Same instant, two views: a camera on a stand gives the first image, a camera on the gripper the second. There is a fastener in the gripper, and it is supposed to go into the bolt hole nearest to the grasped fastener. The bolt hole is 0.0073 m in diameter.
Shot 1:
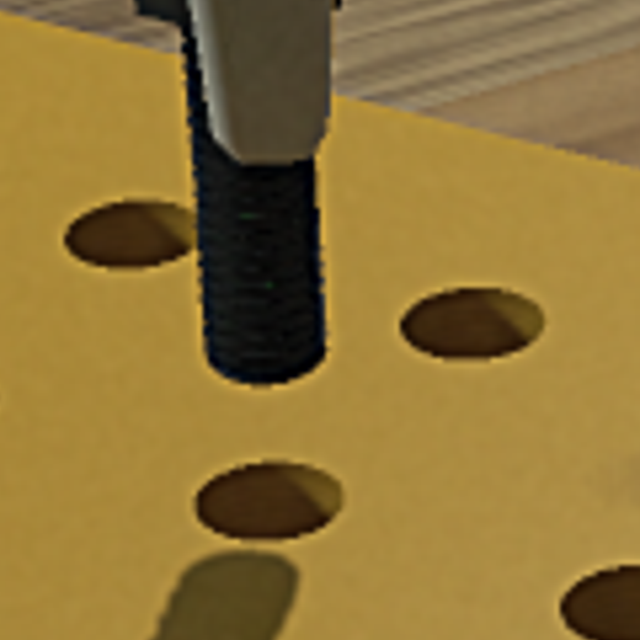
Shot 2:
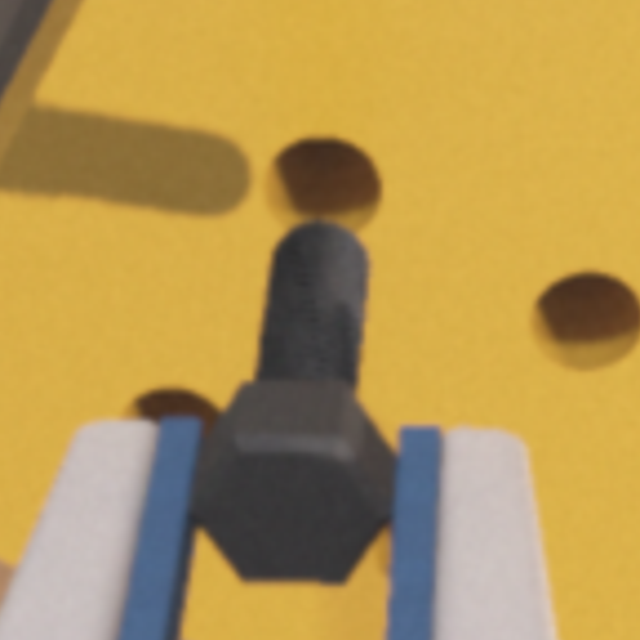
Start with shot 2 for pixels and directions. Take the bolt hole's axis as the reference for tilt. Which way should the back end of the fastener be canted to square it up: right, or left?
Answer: It should be canted right.
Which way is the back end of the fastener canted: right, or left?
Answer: It's canted left.
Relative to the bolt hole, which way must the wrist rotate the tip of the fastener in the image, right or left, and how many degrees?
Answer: Left, 2 degrees
